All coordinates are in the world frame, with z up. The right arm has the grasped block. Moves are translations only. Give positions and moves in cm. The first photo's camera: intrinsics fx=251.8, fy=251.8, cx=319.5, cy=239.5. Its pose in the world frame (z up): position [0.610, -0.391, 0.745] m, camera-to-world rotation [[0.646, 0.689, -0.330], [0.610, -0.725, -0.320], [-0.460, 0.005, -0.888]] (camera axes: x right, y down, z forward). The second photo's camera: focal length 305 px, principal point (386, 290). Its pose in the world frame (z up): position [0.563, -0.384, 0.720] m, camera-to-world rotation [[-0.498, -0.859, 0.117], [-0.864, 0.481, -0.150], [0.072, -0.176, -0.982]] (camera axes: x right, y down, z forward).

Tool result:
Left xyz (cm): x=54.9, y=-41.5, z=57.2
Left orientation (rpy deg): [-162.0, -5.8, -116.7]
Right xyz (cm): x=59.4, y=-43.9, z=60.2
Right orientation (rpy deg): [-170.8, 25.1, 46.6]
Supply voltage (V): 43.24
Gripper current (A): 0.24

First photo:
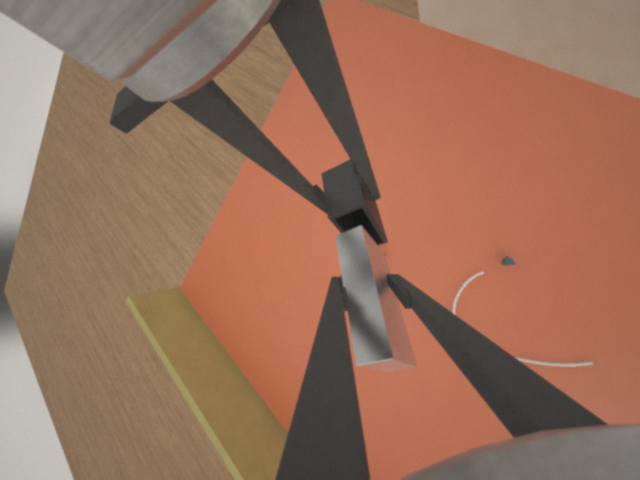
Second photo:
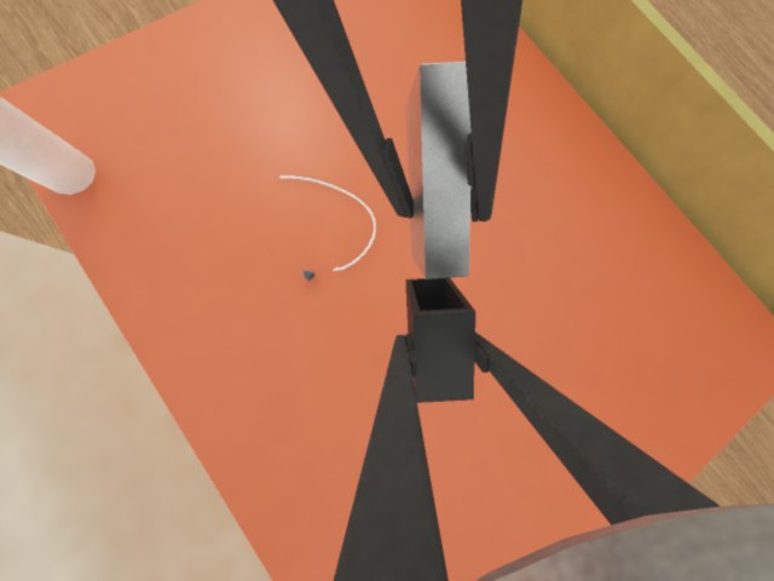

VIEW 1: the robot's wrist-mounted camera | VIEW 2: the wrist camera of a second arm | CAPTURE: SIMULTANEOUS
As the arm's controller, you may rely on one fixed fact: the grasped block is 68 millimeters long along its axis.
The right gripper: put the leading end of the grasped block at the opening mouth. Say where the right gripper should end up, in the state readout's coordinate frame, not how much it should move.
x=58.5, y=-43.5, z=59.4

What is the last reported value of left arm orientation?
[-162.0, -5.8, -116.7]

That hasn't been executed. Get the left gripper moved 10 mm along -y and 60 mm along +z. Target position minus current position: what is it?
x=0.0, y=-1.0, z=6.0
